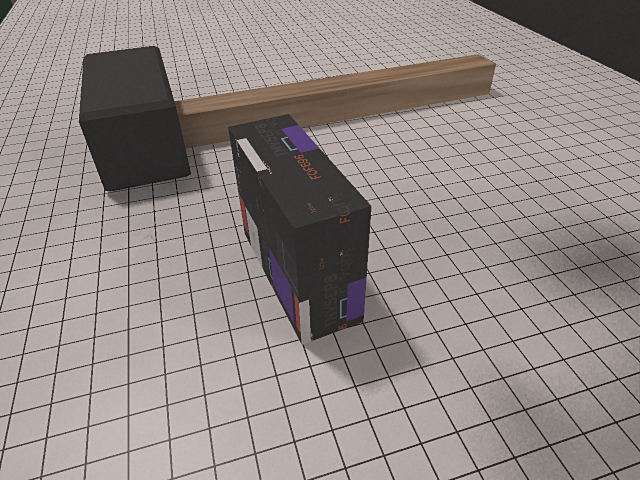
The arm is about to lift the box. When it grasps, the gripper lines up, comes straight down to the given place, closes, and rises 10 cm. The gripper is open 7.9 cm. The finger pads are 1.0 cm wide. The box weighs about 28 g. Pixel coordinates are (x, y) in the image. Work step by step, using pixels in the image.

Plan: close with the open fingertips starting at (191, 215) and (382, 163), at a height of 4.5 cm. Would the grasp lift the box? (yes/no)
Way in: clear.
The fingers overlap it by 1.2 cm from their tips.
Width at the pads: 2.6 cm
Once gripped, the pads press on it head-on.
Weight: about 28 g
Center of mass: (294, 223), 0.1 cm horizontally from the middle of where it's gripped
The pads can hold that.
Answer: yes
